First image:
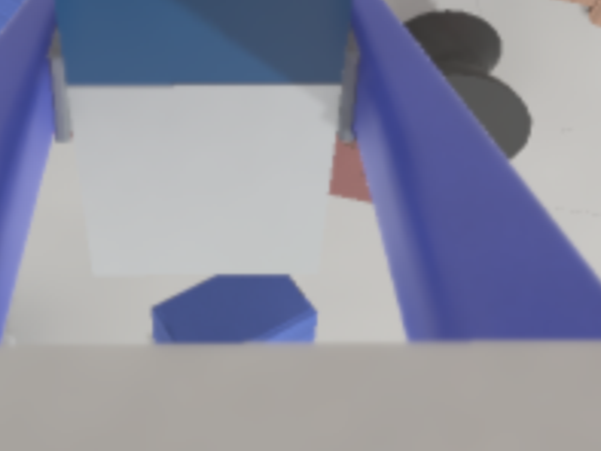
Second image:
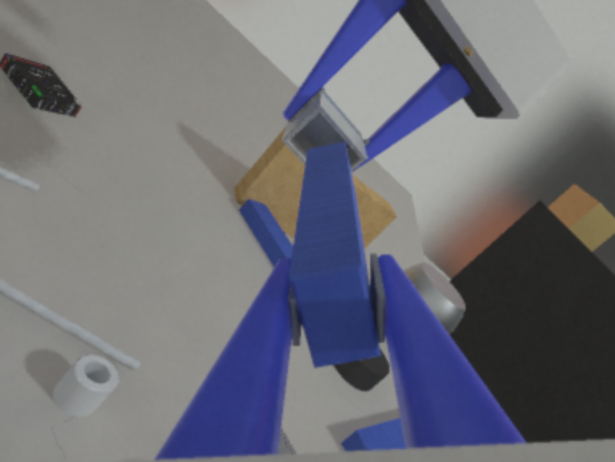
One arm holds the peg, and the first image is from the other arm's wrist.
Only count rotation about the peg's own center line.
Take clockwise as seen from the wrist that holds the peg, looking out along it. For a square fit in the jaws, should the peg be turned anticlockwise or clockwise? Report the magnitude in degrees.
Clockwise, 9.8°
